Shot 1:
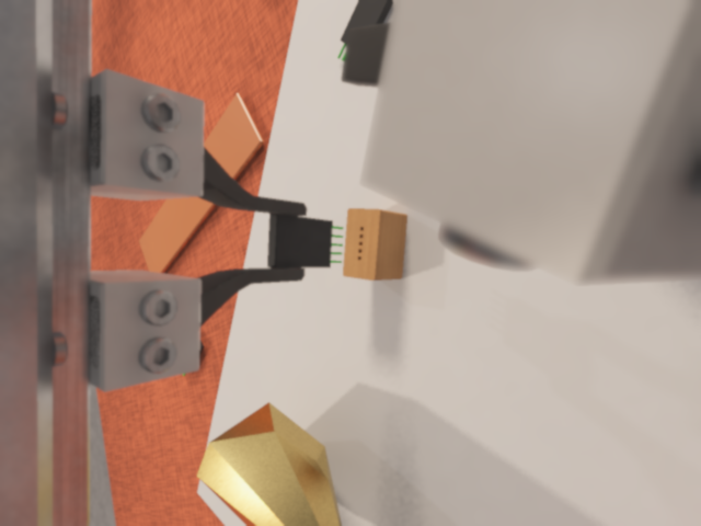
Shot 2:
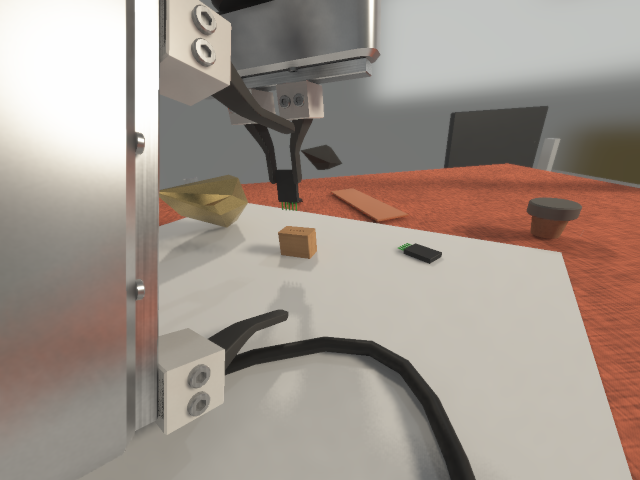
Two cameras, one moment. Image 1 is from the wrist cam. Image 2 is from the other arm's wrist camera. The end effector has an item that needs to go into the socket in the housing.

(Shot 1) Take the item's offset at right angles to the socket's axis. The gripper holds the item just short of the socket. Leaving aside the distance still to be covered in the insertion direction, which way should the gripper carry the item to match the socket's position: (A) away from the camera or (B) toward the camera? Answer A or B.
A
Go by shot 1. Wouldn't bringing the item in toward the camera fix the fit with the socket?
No
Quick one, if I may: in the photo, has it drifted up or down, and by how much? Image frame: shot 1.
Down, 0.8 mm
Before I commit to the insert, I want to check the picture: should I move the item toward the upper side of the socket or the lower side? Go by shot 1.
Move it toward the upper side in the picture.
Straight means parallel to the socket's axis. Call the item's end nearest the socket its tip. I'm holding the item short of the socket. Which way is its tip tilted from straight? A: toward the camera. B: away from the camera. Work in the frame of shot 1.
A
